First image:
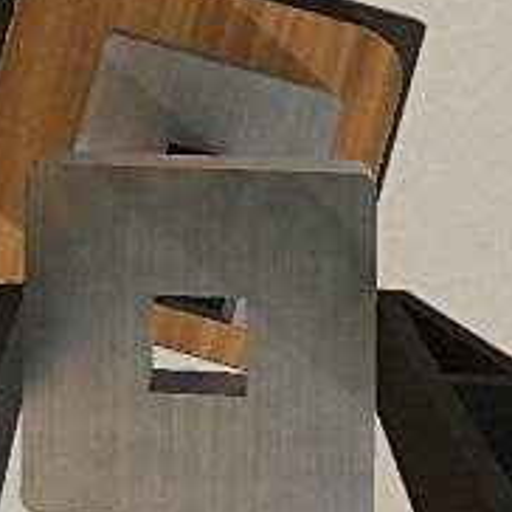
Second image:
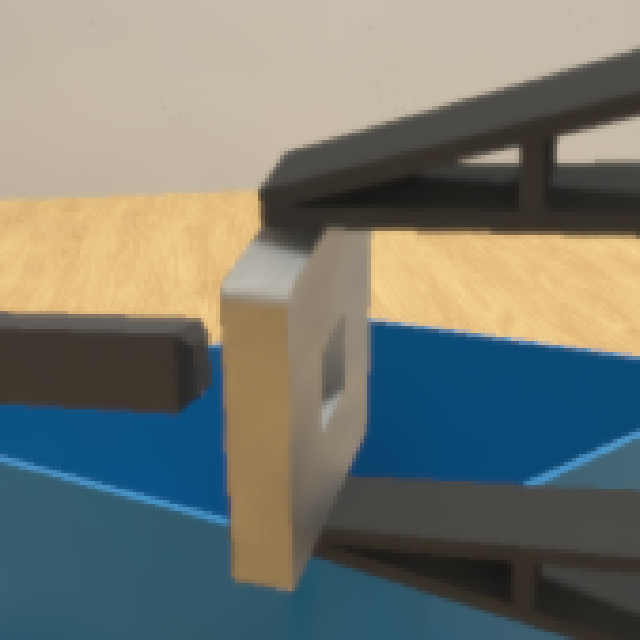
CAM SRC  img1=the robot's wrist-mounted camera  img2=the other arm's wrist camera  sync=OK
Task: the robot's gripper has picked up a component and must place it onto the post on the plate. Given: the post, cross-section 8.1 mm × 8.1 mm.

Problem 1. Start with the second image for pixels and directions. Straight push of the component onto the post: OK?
Not yet. Tilt the component's tail end 4 degrees up in the image, pivoting on its leading end. Roll it 15 degrees clockwise, as seen from its tail end. Move the component 2.1 mm towards the camera. Then push it straight on.
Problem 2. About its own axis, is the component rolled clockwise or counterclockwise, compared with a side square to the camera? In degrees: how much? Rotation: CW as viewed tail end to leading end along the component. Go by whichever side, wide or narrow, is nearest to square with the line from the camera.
30 degrees counterclockwise
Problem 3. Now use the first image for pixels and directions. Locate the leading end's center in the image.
(200,323)
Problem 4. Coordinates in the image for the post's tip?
(204,280)
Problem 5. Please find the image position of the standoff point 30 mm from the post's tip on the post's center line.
(217,394)
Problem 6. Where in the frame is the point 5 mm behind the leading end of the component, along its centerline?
(197,340)
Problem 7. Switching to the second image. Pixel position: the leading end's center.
(273,364)
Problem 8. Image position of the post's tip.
(202,365)
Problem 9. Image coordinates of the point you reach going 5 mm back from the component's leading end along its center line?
(321,369)
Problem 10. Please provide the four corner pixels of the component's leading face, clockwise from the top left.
(315,146), (314,422), (231,587), (217,284)
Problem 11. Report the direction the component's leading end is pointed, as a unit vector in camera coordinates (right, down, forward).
[-0.95, -0.16, 0.25]
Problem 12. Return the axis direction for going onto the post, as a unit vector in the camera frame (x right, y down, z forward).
[-0.95, -0.09, 0.29]
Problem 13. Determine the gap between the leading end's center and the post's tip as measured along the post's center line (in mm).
6.9
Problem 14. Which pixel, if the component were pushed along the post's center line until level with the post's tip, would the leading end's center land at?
(209,361)
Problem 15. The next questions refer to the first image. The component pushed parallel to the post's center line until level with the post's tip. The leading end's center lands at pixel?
(197,301)
